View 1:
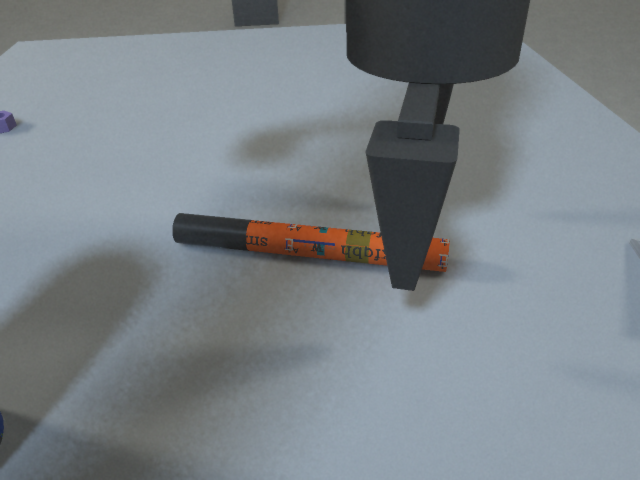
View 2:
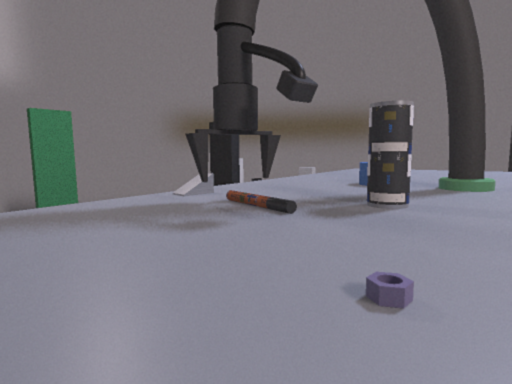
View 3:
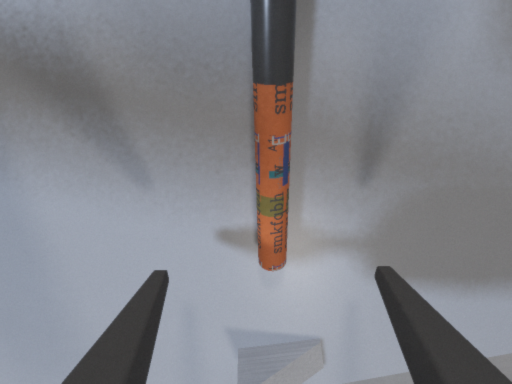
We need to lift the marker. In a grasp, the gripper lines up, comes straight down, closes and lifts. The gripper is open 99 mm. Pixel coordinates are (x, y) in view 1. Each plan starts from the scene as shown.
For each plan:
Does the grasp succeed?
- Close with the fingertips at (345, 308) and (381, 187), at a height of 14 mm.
No.
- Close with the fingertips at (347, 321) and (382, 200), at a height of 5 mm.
Yes.
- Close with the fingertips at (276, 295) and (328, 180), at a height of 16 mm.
No.
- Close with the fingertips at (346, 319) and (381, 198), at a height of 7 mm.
Yes.
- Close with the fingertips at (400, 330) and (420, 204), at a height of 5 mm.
Yes.
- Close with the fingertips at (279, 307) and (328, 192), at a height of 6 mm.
Yes.
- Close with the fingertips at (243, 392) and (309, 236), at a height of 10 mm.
No.
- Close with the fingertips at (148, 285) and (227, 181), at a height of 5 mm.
Yes.
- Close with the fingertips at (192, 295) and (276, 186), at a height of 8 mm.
Yes.
